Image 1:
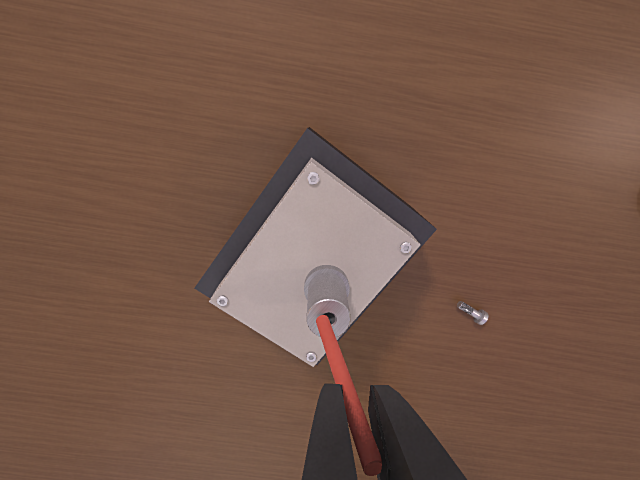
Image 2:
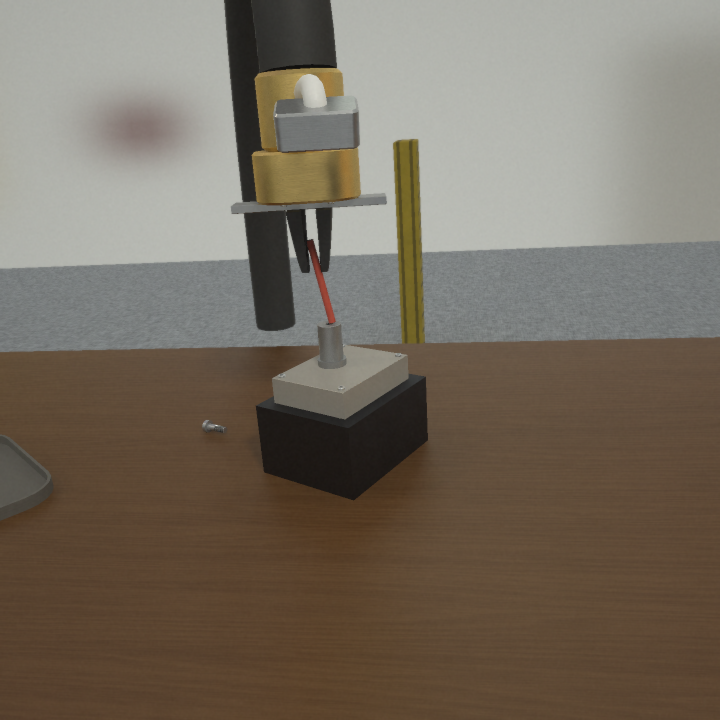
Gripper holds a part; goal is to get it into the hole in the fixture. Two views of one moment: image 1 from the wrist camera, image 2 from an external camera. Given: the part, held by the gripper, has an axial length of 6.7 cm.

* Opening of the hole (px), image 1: (328, 319)
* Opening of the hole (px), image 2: (329, 323)
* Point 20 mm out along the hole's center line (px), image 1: (330, 347)
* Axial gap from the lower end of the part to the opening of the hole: 1 mm
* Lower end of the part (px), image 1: (322, 320)
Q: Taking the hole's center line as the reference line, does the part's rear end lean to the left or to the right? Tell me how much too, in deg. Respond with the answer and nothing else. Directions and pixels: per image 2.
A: Left, 11°
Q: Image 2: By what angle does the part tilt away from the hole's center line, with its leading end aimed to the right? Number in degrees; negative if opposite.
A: +11
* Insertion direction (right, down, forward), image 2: [0.06, 0.94, 0.34]
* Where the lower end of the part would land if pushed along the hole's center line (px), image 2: (332, 323)
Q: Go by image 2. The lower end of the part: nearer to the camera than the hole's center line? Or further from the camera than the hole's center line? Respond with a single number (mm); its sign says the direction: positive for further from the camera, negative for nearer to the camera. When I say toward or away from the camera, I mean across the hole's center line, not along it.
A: 0
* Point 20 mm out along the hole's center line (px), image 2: (327, 299)
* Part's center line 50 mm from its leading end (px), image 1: (355, 415)
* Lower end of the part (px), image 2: (332, 322)
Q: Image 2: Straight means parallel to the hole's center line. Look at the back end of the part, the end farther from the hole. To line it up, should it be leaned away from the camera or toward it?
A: Toward it
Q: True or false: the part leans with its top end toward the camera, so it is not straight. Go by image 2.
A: False
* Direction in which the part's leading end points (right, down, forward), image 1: [-0.20, -0.38, 0.91]
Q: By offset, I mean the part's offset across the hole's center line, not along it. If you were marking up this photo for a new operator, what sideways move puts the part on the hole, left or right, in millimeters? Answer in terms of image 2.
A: Left, 3 mm
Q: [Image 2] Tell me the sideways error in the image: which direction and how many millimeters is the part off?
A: Right, 3 mm
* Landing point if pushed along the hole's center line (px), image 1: (322, 319)
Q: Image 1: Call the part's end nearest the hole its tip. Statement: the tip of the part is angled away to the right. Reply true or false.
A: false
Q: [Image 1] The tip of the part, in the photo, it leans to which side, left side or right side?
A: left
